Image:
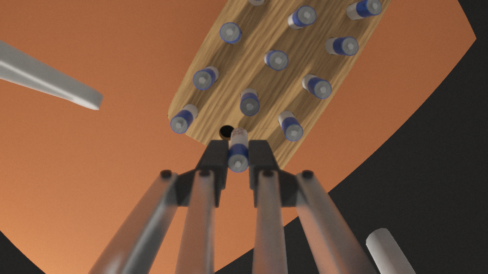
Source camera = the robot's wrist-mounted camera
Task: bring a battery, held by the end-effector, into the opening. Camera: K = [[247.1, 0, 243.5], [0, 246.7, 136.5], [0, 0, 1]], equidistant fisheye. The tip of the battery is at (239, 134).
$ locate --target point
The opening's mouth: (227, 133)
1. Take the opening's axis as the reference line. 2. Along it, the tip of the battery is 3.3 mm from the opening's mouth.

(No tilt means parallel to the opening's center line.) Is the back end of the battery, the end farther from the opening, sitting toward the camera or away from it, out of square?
Toward the camera

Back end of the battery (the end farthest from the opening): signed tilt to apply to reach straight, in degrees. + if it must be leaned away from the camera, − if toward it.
1.6°

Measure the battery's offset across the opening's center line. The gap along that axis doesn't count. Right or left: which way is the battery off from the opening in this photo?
It's off to the right.

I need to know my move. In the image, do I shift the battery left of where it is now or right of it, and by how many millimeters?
Left of it, 8.1 mm
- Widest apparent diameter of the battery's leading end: 16 px
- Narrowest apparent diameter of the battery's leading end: 15 px
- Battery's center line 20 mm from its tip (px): (239, 145)
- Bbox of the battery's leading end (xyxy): [231, 127, 247, 142]
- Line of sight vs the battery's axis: 18.2°
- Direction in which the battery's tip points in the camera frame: [0.00, -0.32, 0.95]
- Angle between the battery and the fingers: 0.0°
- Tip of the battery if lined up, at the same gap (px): (227, 134)
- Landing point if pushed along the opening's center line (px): (239, 133)
